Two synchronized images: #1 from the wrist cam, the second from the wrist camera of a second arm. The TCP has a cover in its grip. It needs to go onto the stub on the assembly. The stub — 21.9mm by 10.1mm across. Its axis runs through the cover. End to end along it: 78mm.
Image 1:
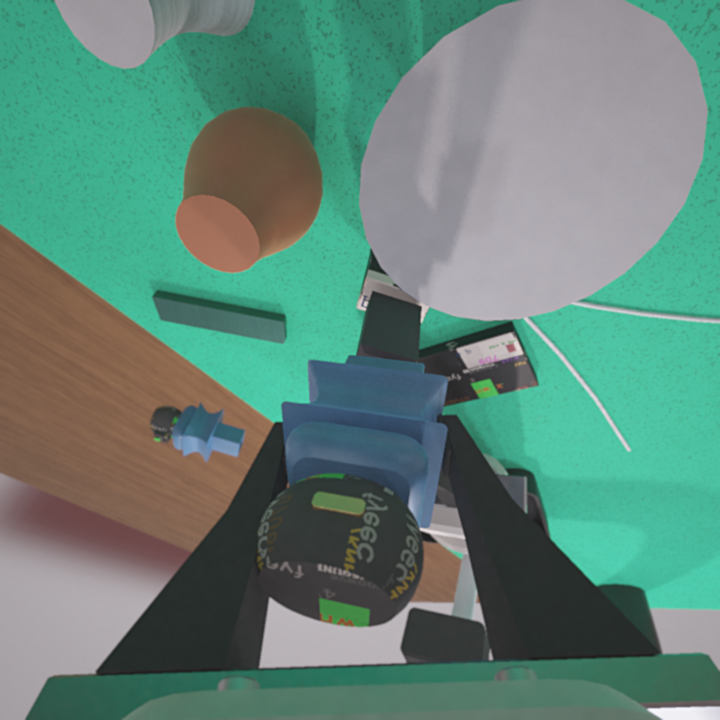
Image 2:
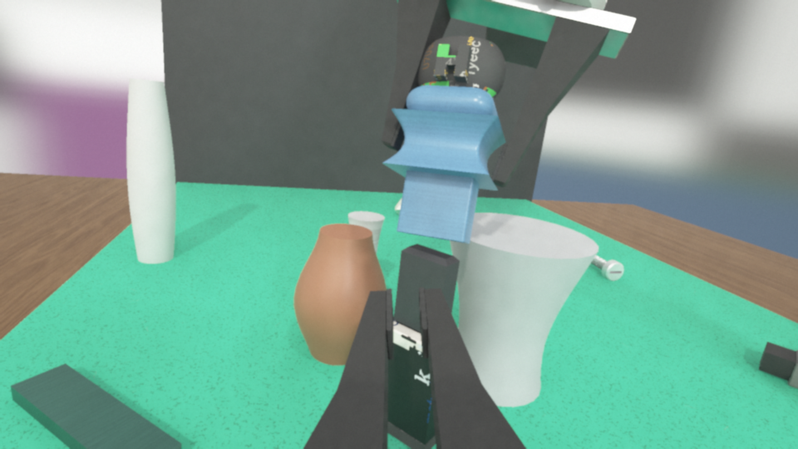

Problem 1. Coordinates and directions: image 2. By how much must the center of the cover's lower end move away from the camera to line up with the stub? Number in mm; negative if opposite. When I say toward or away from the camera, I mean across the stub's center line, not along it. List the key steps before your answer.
Image 2: leading end at (433, 237), stub at (430, 251)
Image 1: leading end at (384, 376), stub at (385, 365)
Let g be the gap along the axis, d the offset away from image 2's camera, and s the offset to the right in image 2
s ≈ 0.4 mm
In image 2 it looks 5.4 mm out along the axis: 0.95 g + 0.32 d = 5.4
In image 1 it looks 4.3 mm out along the axis: 0.75 g - 0.63 d - 0.21 s = 4.3
Solving: g = 5.7 mm, d = -0.1 mm
So: 0.1

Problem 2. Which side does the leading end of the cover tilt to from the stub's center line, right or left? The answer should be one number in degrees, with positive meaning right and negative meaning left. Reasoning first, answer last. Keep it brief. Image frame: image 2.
Leading end at (433, 237)
50 mm back along its center line: (453, 115)
If it were straight, that would be at (450, 109)
The difference has a component of 4.1 px right
At about 2.6 px/mm, that's 4.1 / 2.6 = 1.6 mm
Its tail end leans asin(1.6 / 50) = 2° that way, so its leading end points left
So: -2

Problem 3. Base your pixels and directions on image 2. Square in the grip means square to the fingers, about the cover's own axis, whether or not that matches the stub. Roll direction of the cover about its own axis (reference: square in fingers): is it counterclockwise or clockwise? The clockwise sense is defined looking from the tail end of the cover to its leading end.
clockwise

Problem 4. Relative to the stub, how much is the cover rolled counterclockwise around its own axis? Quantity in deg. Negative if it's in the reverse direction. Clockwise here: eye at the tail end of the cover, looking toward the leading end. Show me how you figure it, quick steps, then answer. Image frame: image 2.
Across its leading end, its midline runs from (401, 232) to (467, 243)
Matched to the stub, that would run from (405, 233) to (463, 242)
So it's rolled about 17° counterclockwise
So: 17

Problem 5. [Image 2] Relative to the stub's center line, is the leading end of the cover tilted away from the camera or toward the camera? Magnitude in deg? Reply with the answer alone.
18 degrees toward

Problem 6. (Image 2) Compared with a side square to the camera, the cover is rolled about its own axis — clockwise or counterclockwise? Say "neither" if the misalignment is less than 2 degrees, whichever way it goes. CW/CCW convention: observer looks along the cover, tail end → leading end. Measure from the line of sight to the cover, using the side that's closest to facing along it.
clockwise

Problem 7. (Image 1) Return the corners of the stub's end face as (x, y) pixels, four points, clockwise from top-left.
(364, 352), (410, 366), (405, 376), (359, 363)

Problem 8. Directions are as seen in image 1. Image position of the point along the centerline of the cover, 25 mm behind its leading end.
(372, 420)

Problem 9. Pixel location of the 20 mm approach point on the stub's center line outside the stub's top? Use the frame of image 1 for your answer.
(378, 409)

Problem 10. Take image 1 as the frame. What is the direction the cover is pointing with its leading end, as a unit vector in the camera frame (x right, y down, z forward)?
[0.20, -0.49, 0.85]

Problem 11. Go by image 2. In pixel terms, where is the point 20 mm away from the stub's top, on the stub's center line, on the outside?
(437, 203)

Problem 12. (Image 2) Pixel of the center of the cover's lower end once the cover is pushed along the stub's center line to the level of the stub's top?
(431, 251)

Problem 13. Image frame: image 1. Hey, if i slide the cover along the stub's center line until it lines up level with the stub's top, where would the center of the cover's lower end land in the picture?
(386, 365)
